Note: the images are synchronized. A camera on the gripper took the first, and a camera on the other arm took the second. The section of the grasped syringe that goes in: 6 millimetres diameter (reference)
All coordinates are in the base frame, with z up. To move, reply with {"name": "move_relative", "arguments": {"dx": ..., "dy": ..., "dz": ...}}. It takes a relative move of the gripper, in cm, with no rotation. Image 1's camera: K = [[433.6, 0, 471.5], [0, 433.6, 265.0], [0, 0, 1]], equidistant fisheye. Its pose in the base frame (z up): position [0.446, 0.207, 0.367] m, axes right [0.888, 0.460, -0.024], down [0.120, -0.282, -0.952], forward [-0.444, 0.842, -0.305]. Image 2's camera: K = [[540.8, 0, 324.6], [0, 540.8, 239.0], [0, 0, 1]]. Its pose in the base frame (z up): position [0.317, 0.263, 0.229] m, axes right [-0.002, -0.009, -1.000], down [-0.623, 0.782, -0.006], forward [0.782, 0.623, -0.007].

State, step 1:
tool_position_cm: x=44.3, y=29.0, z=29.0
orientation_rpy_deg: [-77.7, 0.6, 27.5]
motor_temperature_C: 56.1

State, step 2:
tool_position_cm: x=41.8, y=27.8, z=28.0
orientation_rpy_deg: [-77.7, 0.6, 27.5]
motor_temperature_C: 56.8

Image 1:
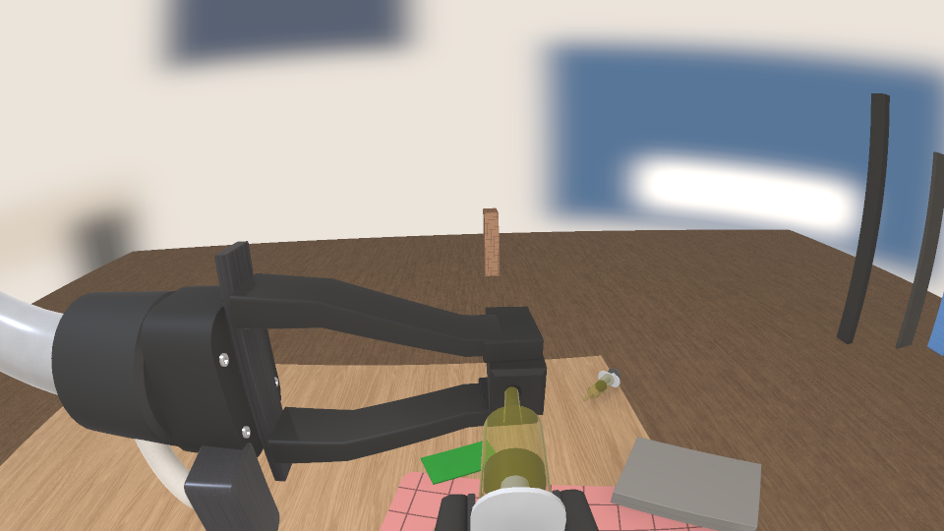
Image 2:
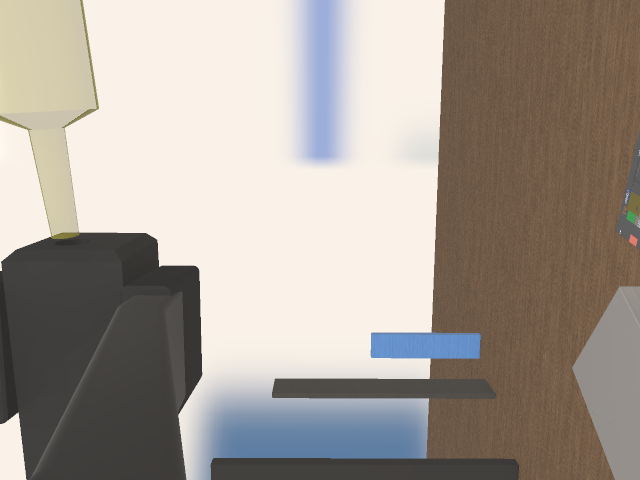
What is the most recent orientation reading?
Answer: [-77.7, 0.6, 27.5]

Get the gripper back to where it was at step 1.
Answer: {"name": "move_relative", "arguments": {"dx": 2.5, "dy": 1.2, "dz": 1.0}}
